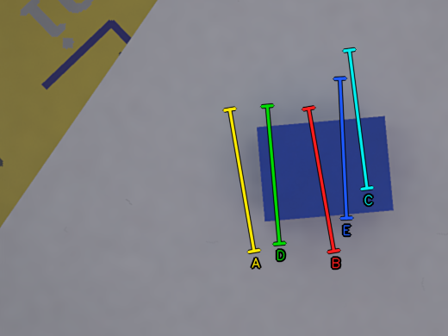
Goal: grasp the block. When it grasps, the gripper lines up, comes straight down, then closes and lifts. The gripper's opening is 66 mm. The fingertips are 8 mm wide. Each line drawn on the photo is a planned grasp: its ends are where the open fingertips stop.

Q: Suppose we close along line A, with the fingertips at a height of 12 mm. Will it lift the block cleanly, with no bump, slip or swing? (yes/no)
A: no
